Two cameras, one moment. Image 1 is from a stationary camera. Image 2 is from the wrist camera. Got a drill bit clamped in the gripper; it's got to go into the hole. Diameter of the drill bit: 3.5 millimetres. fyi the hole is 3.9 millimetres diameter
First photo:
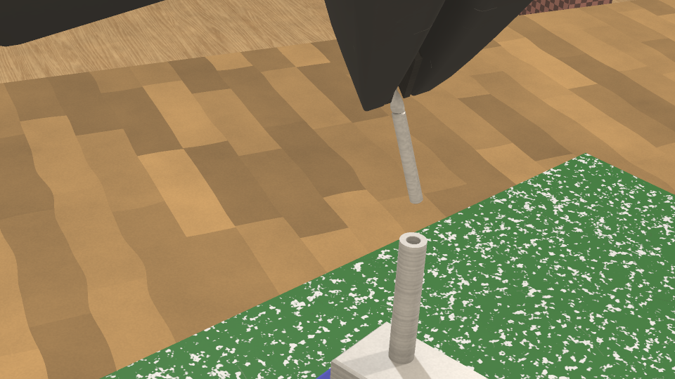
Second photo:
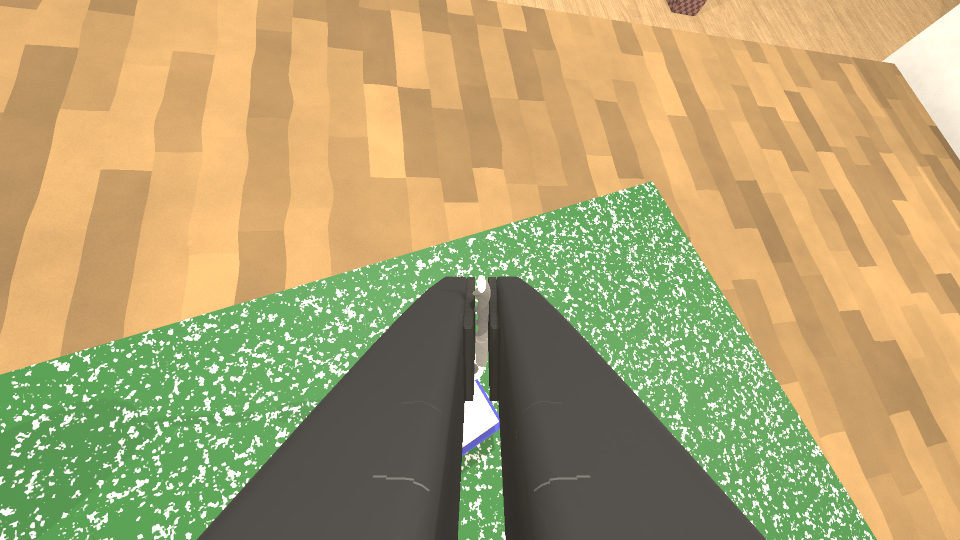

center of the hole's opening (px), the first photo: (413, 240)
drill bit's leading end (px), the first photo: (416, 200)
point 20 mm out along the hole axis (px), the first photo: (420, 175)
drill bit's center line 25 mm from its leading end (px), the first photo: (399, 118)
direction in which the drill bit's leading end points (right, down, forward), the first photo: [0.21, 0.83, 0.52]
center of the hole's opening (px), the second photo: (472, 368)
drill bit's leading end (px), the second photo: (481, 361)
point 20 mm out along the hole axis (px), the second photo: (488, 357)
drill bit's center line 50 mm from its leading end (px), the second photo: (481, 303)
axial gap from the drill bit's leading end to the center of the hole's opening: 12.3 mm
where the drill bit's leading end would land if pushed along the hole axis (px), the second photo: (472, 368)
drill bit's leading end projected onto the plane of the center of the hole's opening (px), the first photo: (412, 239)
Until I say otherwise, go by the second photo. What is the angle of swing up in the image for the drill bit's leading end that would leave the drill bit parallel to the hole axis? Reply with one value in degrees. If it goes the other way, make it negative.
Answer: 3
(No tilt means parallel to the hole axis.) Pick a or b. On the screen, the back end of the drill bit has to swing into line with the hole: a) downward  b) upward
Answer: a
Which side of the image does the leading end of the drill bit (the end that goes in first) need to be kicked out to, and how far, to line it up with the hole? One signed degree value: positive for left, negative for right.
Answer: 15°
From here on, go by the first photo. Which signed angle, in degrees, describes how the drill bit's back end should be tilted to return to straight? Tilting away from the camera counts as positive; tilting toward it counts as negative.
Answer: +3°
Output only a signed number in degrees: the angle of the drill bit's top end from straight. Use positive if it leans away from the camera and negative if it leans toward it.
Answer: -3
